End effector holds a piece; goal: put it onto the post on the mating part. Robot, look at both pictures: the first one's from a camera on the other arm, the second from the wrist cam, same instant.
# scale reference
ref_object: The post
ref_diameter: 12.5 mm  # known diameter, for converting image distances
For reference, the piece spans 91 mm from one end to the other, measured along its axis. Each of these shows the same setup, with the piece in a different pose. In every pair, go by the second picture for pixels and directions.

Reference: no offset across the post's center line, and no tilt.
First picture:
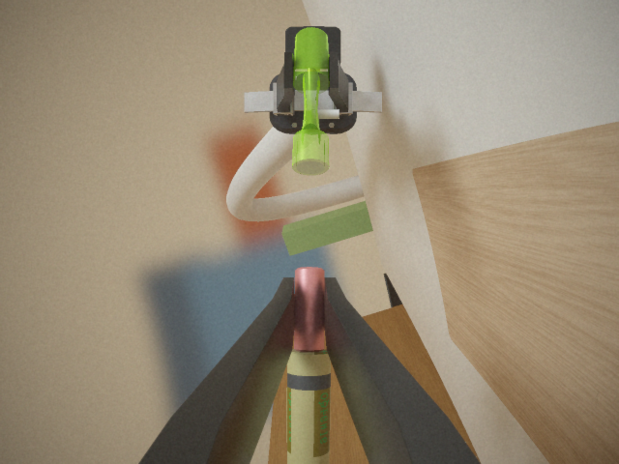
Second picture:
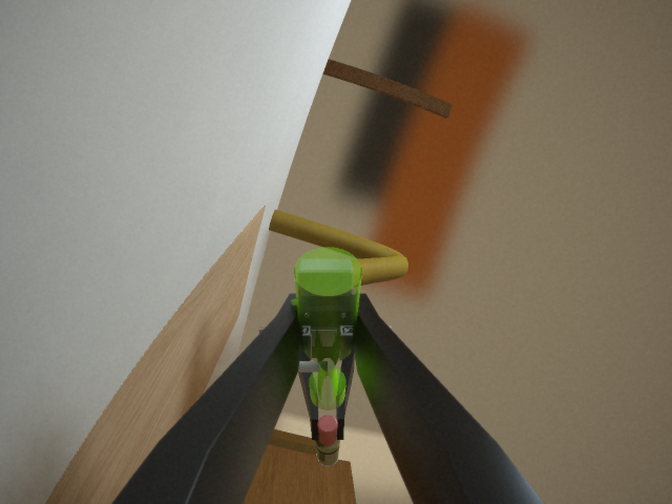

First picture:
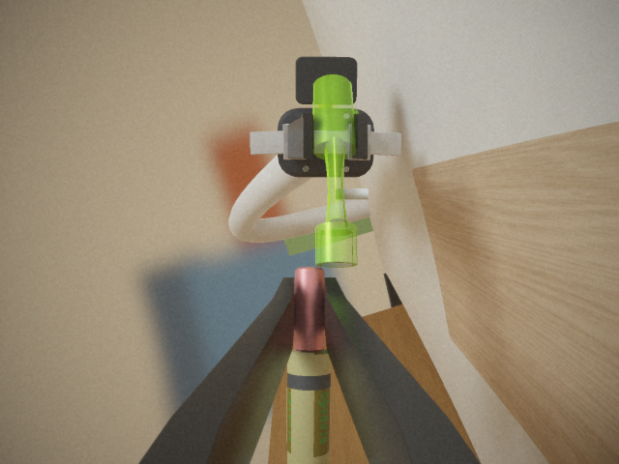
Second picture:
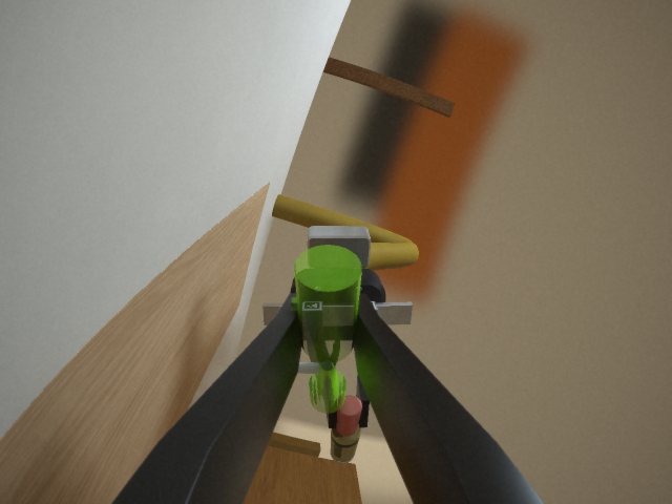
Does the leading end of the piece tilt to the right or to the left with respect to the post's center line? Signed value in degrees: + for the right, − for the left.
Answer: 0
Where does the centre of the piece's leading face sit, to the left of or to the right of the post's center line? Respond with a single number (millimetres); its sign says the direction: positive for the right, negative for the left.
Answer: -11.4
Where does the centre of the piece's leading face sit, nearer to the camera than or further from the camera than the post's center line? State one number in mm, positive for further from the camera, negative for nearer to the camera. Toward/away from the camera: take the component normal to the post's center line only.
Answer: 2.9
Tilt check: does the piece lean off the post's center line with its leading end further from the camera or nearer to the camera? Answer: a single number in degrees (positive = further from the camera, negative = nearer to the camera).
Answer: -1
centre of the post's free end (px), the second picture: (349, 405)
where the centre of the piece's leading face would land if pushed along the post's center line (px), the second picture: (327, 398)
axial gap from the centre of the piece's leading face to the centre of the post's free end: 1.0 mm

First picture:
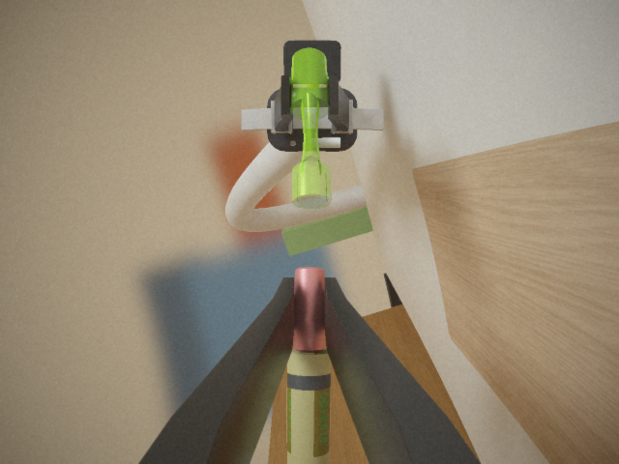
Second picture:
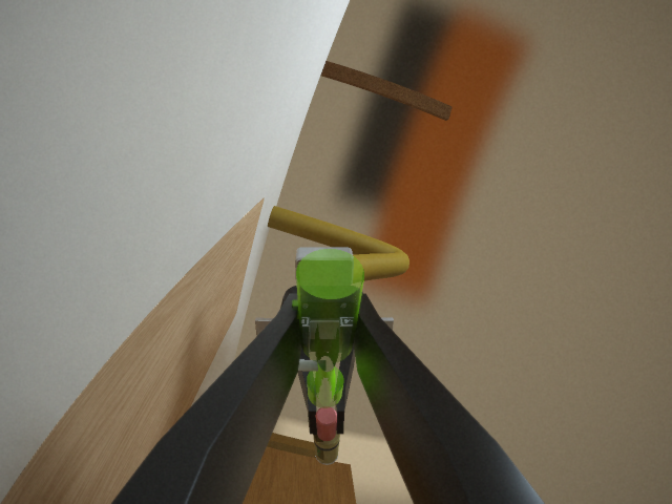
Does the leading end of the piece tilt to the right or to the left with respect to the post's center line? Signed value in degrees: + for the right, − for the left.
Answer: -1
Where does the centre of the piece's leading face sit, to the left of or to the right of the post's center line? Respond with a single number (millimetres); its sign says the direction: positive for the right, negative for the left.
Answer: -0.7
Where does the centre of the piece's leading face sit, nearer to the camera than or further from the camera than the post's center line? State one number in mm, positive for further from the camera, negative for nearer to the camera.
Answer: 1.6
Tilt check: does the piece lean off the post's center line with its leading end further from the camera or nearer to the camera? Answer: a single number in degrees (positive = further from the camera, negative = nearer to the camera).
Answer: 2
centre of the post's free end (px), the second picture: (326, 415)
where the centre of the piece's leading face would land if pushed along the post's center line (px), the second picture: (325, 413)
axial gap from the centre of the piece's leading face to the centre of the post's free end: 29.2 mm

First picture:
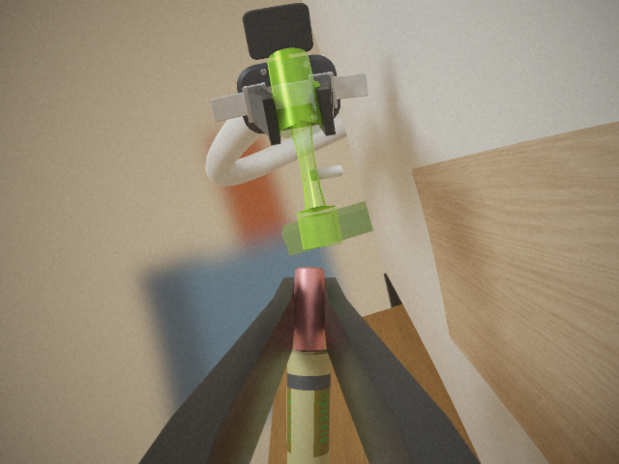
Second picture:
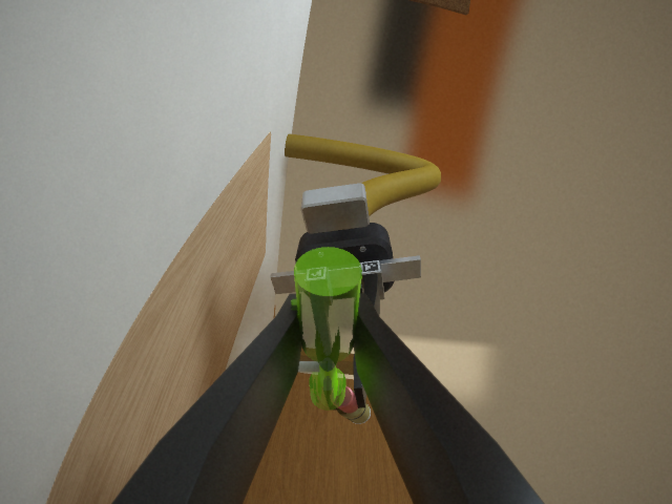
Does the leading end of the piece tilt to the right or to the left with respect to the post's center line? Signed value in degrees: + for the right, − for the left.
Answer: -10
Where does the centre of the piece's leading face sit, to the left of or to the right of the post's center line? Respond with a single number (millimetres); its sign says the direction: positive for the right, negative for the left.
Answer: -5.6
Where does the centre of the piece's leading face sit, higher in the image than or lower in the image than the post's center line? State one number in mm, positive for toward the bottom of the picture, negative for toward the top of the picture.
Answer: 0.7
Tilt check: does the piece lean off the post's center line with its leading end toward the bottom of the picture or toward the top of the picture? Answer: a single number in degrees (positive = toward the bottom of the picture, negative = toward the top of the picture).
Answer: 15
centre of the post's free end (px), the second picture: (341, 396)
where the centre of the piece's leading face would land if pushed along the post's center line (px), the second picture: (331, 397)
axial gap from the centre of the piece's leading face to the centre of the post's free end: 9.9 mm
